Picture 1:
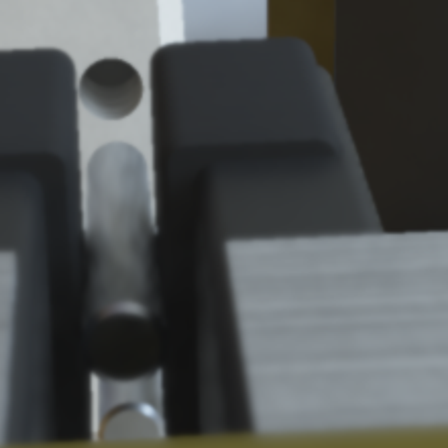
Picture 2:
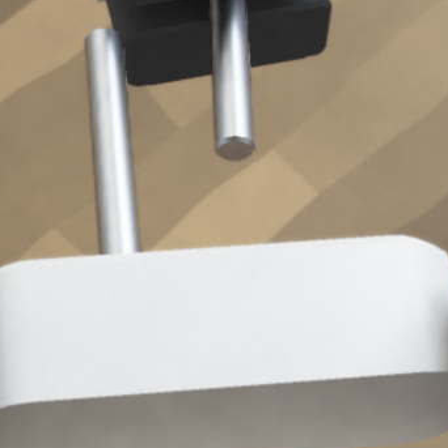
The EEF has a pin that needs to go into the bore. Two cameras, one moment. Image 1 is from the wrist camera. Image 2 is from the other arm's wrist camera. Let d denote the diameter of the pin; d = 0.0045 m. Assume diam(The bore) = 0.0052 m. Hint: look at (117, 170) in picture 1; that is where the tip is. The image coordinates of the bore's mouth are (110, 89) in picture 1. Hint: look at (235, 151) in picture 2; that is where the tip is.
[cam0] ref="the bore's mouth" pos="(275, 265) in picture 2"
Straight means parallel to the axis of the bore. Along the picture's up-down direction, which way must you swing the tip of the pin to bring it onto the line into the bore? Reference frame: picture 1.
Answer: Upward
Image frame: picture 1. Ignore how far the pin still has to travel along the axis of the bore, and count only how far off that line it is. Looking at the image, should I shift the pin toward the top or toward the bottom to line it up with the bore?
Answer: Shift it toward the top of the image.
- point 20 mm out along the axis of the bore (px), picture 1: (113, 158)
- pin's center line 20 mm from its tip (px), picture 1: (120, 237)
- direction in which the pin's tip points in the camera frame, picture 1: [-0.02, -0.12, 0.99]
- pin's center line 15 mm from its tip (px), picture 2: (229, 45)
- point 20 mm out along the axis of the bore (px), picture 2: (251, 110)
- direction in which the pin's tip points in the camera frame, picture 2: [0.02, 0.84, -0.54]
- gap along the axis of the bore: 15 mm
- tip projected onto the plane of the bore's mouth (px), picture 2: (251, 266)
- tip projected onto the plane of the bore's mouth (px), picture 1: (114, 118)
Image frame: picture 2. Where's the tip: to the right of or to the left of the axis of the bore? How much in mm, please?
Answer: left, 2 mm
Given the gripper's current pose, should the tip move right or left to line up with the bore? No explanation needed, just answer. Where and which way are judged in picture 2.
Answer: right
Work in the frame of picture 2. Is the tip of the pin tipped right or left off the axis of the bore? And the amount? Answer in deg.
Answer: left, 4.4 deg
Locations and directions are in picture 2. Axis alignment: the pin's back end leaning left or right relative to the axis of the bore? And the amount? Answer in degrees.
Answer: right, 4.4 deg
